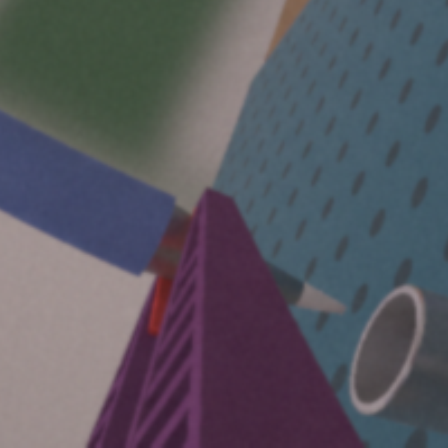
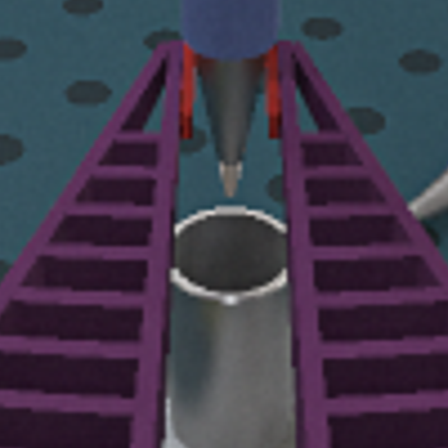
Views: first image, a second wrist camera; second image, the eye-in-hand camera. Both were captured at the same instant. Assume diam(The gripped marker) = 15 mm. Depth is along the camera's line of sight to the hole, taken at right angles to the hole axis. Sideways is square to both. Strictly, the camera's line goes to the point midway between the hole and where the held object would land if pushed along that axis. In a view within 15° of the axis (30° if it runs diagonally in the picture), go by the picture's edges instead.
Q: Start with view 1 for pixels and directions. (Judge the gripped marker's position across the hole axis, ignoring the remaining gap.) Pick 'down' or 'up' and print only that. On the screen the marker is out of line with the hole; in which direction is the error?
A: up

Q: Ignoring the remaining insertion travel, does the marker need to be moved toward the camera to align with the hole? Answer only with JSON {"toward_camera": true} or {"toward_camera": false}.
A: {"toward_camera": true}
